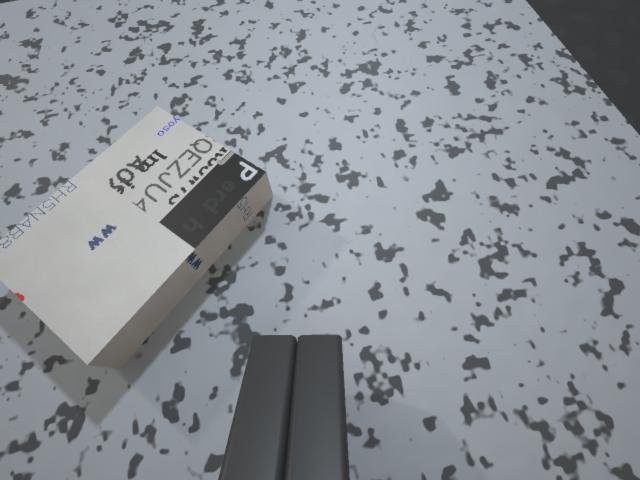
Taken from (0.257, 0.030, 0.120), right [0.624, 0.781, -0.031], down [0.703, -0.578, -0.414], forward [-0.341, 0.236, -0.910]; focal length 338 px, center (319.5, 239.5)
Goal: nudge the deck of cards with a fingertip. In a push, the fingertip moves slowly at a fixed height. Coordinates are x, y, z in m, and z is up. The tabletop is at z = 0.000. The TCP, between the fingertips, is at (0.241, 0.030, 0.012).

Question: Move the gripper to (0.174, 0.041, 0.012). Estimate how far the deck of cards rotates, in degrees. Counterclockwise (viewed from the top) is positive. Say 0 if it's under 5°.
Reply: 29

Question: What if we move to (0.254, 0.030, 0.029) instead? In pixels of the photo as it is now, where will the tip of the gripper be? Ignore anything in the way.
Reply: (321, 380)
